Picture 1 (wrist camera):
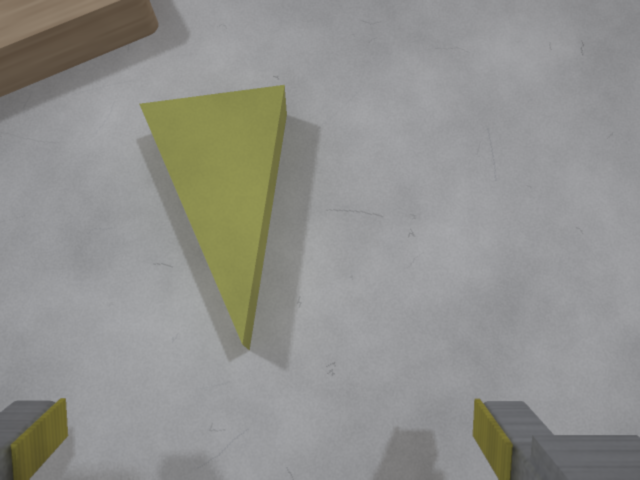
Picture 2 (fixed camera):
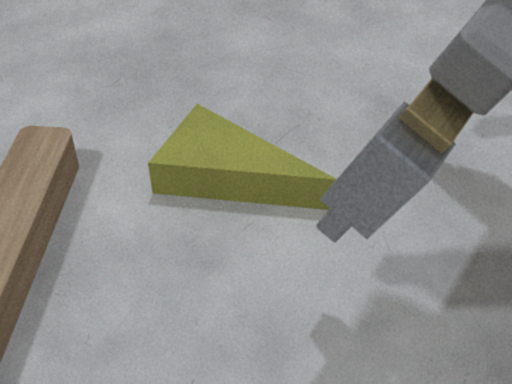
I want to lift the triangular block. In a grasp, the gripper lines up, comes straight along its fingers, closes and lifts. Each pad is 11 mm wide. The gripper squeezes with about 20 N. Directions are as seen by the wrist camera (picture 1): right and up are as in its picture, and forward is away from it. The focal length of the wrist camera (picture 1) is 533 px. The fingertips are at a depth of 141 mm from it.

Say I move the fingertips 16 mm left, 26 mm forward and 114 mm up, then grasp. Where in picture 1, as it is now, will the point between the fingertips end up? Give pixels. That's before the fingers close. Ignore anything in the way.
[229, 24]

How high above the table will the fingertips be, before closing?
52 mm

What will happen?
The fingers miss it, and close on air.
